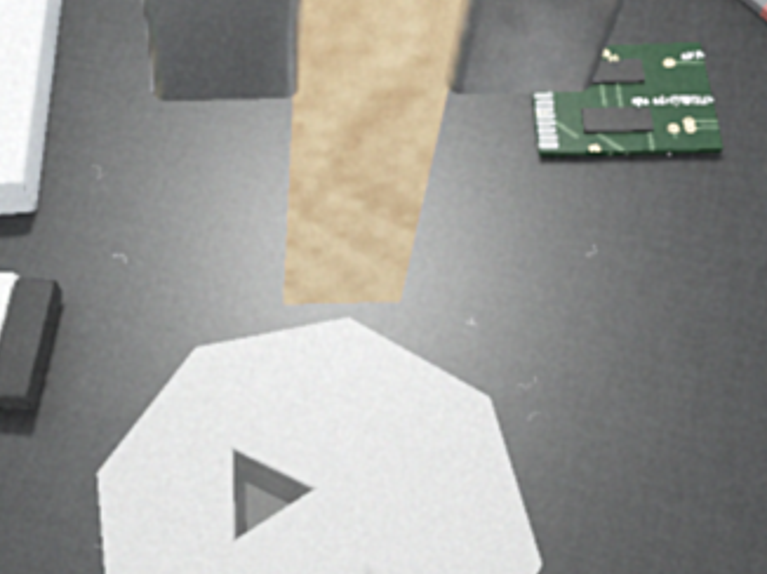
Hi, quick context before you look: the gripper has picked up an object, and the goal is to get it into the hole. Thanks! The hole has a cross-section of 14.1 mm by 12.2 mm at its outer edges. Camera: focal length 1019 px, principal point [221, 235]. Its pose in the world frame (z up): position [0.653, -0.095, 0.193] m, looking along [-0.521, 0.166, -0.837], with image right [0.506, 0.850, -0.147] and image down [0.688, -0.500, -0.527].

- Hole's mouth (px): [260, 491]
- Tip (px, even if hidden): [338, 278]
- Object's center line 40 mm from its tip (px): [371, 19]
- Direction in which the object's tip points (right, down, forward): [0.02, 0.59, 0.81]
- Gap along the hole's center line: 42 mm
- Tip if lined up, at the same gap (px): [217, 373]
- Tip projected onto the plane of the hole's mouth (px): [352, 415]
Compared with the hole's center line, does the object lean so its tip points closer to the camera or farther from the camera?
Closer
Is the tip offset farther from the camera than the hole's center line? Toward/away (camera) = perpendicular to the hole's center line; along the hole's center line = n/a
Yes
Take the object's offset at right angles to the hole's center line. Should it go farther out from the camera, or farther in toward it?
Farther in toward the camera, 9 mm.
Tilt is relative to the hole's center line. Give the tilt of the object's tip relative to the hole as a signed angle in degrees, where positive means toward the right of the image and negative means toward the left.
-7.7°
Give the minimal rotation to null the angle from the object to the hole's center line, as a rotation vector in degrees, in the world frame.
[8, 0, 0]
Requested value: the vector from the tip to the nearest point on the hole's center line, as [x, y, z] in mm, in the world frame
[2.3, -18.1, 0.0]
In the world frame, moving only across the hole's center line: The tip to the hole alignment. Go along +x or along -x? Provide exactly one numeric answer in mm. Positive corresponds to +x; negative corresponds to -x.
2
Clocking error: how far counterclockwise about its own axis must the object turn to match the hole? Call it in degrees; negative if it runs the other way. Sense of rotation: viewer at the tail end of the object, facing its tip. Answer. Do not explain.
29.7
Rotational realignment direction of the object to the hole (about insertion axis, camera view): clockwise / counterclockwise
counterclockwise
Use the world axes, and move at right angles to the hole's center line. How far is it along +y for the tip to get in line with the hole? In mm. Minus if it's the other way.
-18
